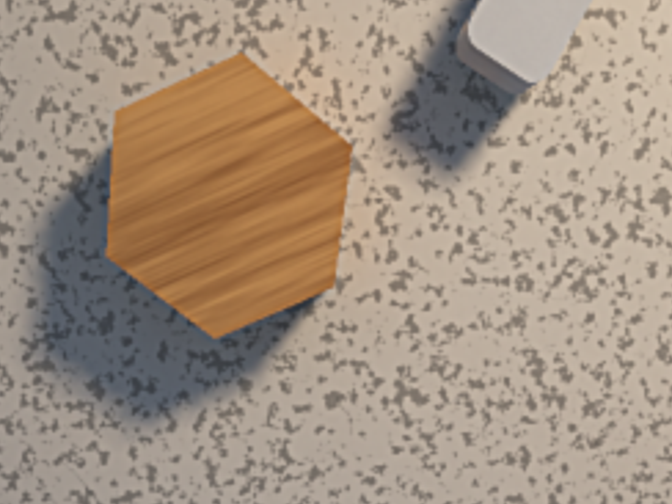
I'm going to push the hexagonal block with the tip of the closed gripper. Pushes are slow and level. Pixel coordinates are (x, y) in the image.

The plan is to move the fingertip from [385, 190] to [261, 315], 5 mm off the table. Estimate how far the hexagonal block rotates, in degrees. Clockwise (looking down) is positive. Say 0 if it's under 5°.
33
